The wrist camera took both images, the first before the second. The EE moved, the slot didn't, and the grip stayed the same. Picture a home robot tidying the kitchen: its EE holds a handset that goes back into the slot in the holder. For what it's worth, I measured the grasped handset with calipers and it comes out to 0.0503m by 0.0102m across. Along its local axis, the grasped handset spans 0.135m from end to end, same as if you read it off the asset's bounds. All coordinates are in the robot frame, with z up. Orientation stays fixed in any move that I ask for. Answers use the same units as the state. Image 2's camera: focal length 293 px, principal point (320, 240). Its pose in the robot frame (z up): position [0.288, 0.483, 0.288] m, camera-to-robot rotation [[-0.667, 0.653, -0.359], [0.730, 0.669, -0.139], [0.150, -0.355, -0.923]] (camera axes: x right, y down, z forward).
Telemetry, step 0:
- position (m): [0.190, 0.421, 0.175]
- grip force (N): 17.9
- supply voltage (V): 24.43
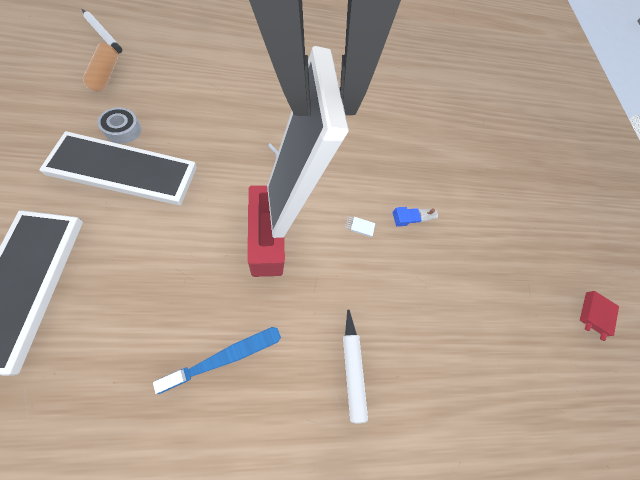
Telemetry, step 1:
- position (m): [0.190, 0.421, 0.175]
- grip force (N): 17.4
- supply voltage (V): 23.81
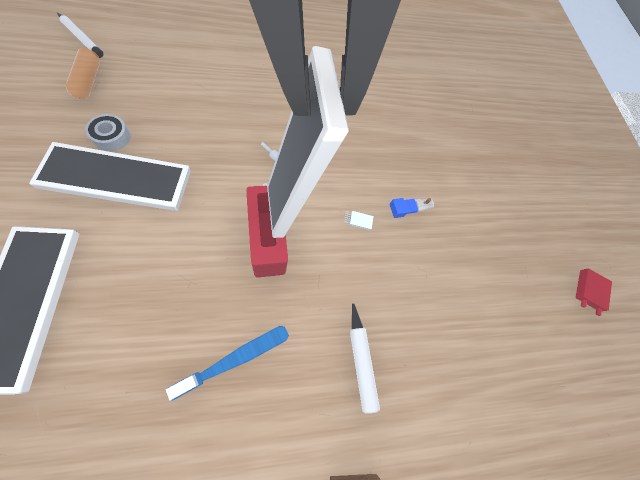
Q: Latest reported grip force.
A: 17.4 N
